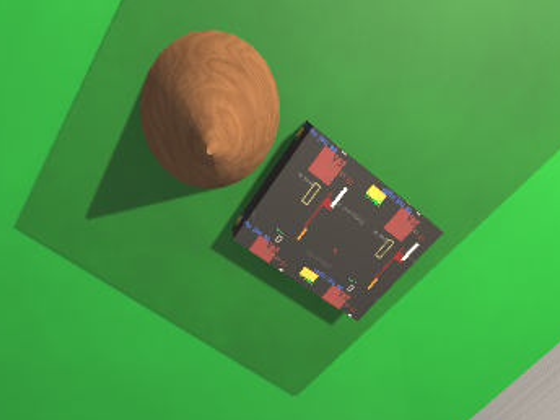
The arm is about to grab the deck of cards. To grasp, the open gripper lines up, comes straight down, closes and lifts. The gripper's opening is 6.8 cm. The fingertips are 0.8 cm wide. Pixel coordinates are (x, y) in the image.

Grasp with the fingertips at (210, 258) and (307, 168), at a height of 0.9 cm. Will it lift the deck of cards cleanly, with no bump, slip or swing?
No.
